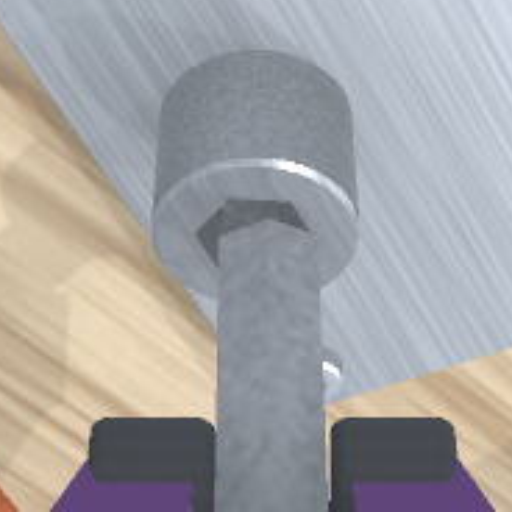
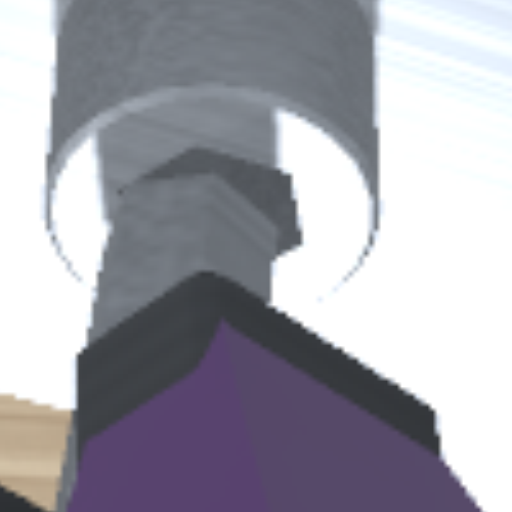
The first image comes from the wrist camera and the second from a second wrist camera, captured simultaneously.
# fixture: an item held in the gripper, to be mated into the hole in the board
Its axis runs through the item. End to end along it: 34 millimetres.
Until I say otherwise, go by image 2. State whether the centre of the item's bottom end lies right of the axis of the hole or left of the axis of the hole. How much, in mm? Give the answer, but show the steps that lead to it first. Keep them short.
Tip at [191, 231], hole at [211, 217]
Gap along the axis ≈ 0.5 mm
Pushed straight in, it lands at [191, 223]
Its miss has a component of 20.0 px left
Scale that way ≈ 22.35 px/mm
Offset = 20.0 / 22.35 = 0.9 mm
So: Left, 0.9 mm

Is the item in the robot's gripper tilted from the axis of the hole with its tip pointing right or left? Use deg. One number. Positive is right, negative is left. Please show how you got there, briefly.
Tip at [191, 231]
10 mm back along its center line: [167, 385]
If it were straight, that would be at [186, 397]
The difference has a component of 18.8 px left
At about 23.69 px/mm, that's 18.8 / 23.69 = 0.8 mm
Its rear end leans asin(0.8 / 10) = 5° that way, so its tip points right
So: 5

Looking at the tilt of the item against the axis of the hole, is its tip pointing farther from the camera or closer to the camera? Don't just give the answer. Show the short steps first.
If it were straight, the item would be seen about 45° from end-on
It's seen about 41° from end-on
Its rear end leans 45 - 41 = 4° closer to the camera, so its tip points farther from the camera
So: Farther
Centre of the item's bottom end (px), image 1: [268, 247]
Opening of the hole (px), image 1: [255, 238]
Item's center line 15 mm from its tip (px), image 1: [270, 460]
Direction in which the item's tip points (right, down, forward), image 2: [0.11, -0.70, 0.71]
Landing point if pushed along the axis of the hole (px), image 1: [268, 241]

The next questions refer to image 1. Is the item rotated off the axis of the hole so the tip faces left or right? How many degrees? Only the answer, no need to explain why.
0°

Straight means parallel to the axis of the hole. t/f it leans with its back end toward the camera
false
